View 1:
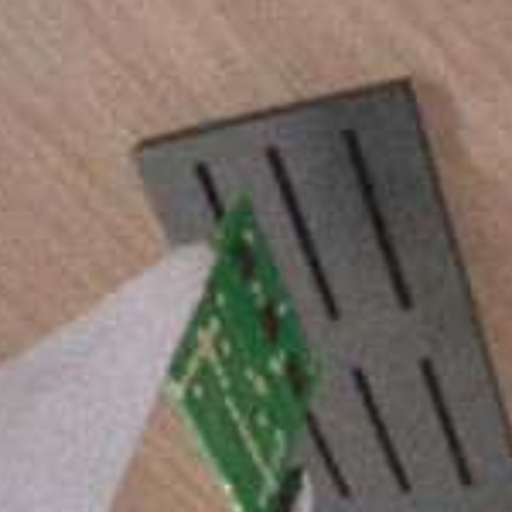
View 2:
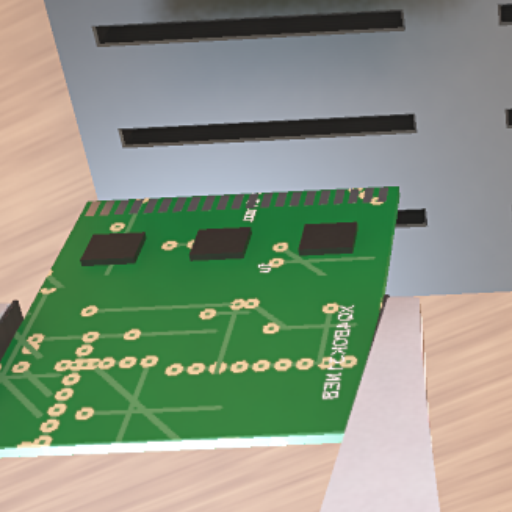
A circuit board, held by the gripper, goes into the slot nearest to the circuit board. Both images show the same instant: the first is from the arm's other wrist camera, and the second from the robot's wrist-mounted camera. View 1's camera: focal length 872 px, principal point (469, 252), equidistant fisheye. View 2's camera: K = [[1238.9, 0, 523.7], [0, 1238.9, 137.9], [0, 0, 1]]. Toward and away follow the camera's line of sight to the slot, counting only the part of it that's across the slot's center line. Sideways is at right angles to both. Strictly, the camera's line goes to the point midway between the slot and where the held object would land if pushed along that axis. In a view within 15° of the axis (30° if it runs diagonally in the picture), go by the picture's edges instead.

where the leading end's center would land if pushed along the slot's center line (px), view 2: (267, 131)

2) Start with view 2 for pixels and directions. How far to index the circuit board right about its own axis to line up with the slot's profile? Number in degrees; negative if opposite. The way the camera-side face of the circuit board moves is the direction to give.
0
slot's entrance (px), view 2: (267, 130)
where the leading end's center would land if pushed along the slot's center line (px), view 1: (304, 238)

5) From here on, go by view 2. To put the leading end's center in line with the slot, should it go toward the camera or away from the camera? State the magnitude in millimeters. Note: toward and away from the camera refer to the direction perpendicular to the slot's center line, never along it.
0.0 mm
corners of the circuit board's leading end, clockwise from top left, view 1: (241, 193), (248, 191), (320, 367), (313, 368)
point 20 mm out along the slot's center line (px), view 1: (280, 290)
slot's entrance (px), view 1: (304, 238)
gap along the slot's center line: 18.6 mm
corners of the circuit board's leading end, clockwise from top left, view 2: (89, 200), (396, 185), (398, 195), (92, 209)

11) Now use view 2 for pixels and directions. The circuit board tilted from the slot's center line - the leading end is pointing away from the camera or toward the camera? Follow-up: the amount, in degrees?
0 degrees
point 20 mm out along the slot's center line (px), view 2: (242, 203)
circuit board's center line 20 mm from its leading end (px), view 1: (254, 346)
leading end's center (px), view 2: (243, 197)
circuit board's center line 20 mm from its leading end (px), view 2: (213, 285)
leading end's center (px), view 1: (282, 285)
